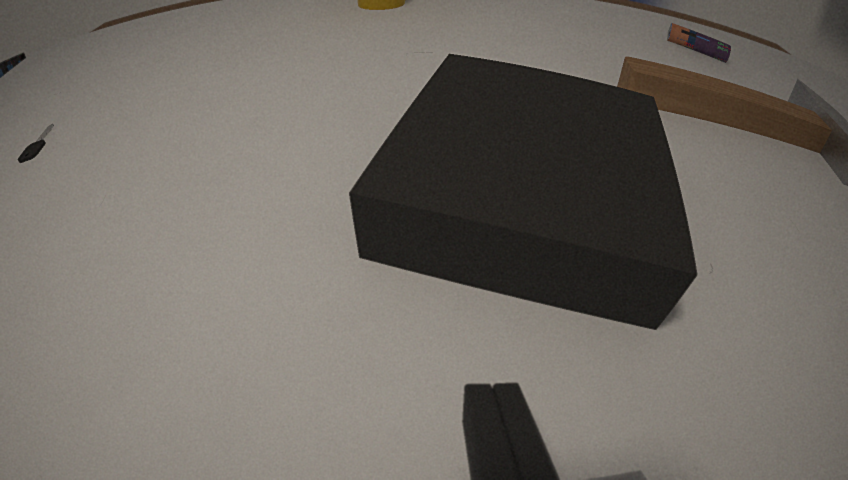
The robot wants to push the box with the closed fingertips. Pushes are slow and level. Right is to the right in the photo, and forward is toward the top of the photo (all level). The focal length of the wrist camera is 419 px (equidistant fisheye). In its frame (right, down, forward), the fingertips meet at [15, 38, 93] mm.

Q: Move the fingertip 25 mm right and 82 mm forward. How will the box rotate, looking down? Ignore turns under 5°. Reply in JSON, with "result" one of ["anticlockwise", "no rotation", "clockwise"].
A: {"result": "no rotation"}
